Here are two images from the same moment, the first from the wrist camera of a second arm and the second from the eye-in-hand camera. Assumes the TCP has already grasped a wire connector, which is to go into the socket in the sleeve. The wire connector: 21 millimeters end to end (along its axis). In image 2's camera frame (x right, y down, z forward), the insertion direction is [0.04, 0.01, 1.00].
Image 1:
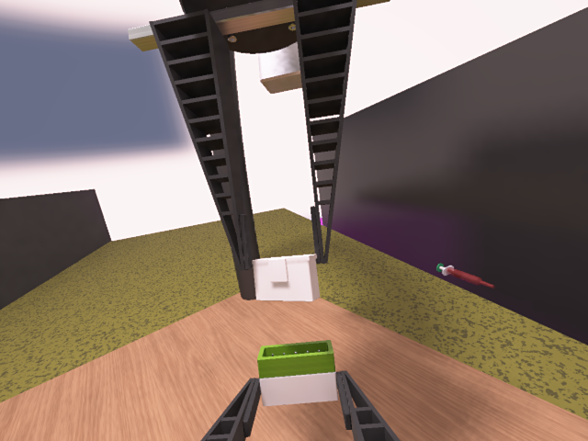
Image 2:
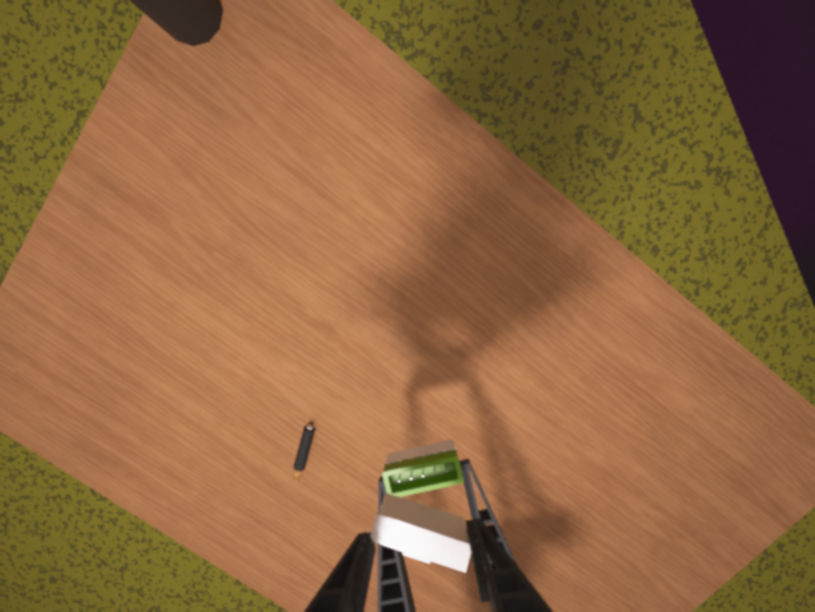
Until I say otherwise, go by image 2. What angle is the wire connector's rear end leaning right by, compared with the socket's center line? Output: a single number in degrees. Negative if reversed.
-2
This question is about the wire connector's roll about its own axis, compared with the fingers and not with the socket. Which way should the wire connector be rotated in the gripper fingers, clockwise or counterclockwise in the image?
Counterclockwise
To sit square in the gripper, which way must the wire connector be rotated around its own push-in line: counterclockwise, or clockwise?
It must be rotated counterclockwise, by 23 degrees.
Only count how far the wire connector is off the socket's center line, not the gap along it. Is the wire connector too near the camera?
No
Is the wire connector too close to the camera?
No.
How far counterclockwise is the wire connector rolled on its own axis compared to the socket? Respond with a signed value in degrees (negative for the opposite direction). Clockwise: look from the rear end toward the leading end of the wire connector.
-28
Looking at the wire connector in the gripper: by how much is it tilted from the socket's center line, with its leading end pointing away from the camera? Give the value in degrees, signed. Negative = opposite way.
6
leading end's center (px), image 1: (287, 299)
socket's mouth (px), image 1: (295, 349)
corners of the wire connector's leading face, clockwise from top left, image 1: (255, 300), (265, 296), (320, 297), (312, 301)
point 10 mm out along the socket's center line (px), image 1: (293, 330)
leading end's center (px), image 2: (421, 515)
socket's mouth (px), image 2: (423, 477)
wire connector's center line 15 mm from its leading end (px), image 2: (420, 534)
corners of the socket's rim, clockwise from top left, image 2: (387, 475), (454, 461), (458, 479), (391, 493)
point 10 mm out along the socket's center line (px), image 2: (423, 487)
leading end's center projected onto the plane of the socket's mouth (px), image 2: (421, 483)
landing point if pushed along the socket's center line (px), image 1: (292, 352)
